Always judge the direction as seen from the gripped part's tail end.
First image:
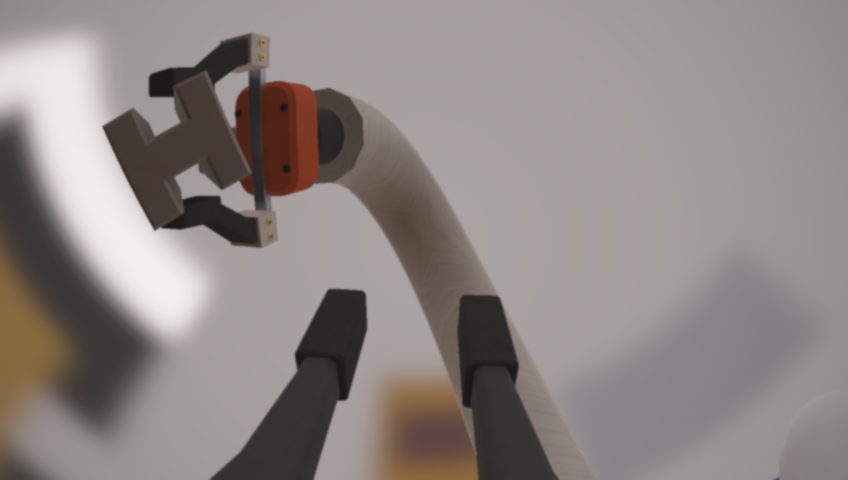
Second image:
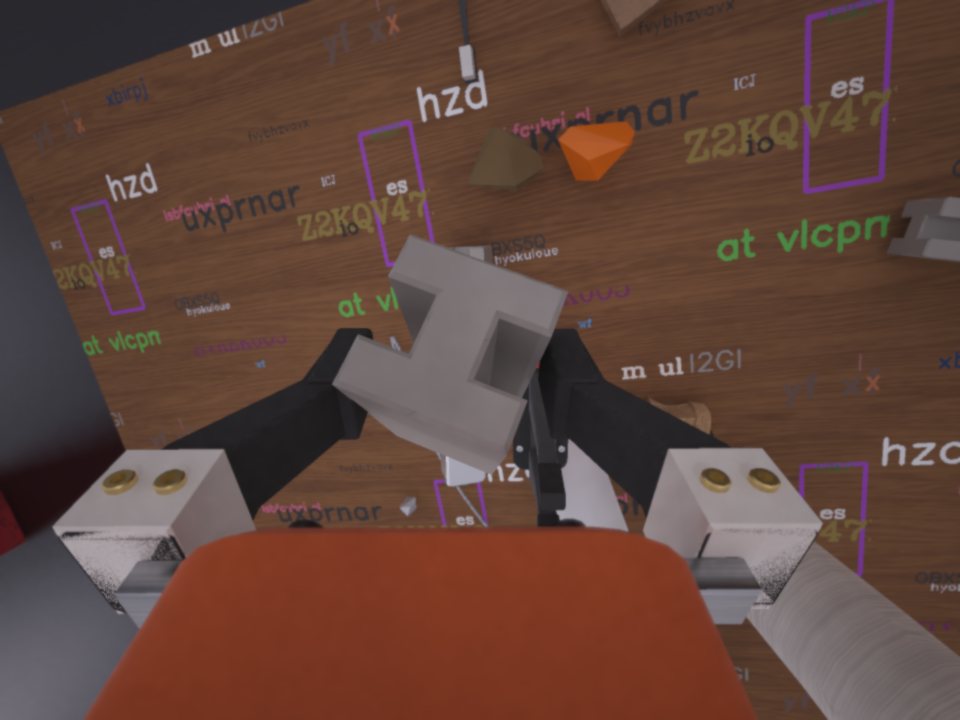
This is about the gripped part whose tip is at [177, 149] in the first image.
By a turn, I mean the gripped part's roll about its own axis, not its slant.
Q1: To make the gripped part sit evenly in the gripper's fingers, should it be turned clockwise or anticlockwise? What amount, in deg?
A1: anticlockwise, 22.0°
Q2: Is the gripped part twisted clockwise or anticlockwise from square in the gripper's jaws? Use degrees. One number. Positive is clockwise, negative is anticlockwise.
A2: +22.0
